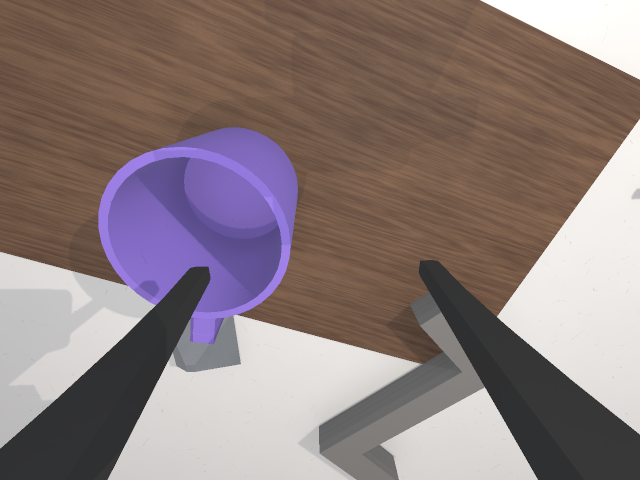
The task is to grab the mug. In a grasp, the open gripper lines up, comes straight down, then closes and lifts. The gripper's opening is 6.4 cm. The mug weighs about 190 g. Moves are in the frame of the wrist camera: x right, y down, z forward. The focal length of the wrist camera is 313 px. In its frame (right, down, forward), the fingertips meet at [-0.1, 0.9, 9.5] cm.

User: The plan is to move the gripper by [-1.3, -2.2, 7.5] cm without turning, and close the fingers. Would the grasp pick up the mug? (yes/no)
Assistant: yes

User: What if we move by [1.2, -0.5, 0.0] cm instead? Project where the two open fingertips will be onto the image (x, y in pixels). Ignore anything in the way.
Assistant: [248, 254] and [457, 248]

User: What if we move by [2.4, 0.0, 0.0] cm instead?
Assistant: [289, 272] and [498, 266]

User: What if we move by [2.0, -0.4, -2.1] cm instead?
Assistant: [264, 263] and [532, 256]
